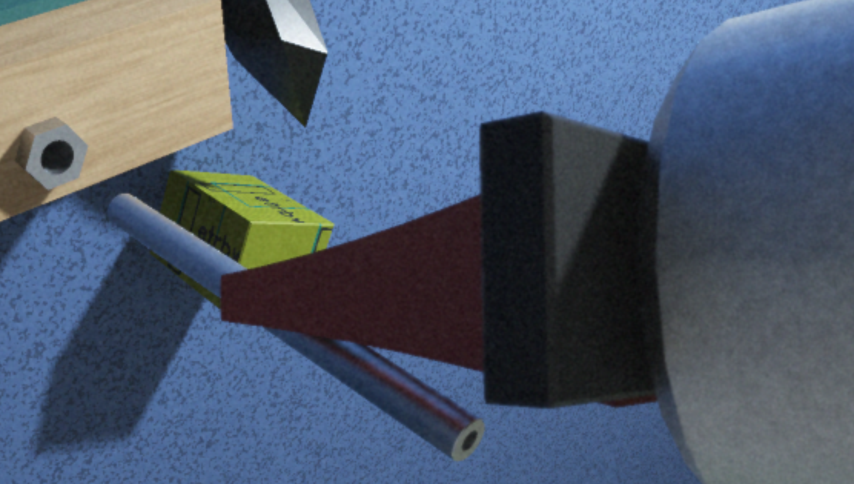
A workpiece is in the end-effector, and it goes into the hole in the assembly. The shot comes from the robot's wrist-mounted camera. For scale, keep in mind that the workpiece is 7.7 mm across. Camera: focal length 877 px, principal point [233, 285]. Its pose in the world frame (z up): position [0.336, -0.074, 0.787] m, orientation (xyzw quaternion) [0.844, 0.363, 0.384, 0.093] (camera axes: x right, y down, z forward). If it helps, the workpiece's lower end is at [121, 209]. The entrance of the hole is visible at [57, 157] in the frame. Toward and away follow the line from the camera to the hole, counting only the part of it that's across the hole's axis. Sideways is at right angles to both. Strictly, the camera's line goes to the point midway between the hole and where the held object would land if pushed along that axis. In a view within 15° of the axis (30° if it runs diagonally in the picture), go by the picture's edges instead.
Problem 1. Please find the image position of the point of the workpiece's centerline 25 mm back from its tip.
[186, 252]
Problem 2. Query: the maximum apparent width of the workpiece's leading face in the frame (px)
34
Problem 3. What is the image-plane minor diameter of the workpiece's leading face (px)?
26
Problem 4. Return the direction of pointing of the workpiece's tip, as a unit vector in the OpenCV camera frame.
[-0.63, -0.42, 0.66]
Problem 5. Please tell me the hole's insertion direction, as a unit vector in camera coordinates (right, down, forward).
[-0.58, -0.44, 0.69]
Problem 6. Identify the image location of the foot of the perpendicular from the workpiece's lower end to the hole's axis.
[126, 210]
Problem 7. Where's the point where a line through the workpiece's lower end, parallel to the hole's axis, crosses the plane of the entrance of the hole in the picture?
[52, 156]
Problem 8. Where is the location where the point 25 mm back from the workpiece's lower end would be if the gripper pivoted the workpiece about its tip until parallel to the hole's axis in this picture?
[181, 254]
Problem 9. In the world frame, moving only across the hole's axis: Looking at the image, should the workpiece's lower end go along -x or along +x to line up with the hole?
+x
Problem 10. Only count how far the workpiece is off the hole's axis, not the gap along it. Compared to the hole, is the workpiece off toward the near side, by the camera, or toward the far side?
Toward the near side, 1 mm.
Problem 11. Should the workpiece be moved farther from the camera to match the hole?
Yes
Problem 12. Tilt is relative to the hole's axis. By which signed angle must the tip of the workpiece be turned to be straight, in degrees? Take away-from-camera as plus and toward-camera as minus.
+2°
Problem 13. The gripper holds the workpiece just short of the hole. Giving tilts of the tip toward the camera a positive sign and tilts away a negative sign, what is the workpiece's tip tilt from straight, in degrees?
+2°
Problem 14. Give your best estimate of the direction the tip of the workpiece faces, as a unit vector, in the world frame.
[-0.03, -0.05, -1.00]
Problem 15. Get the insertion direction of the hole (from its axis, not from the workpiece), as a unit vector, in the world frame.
[0.00, 0.00, -1.00]
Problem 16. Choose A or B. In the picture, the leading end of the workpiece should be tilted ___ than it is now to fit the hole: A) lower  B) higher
B
